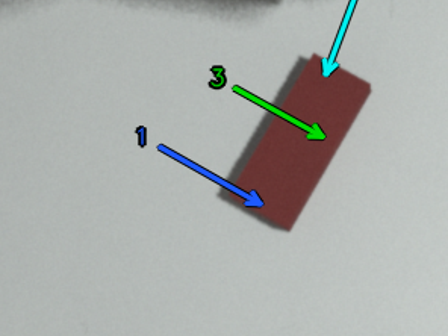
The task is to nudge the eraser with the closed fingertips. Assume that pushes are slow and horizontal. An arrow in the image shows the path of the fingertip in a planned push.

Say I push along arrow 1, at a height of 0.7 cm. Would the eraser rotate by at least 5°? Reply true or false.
true
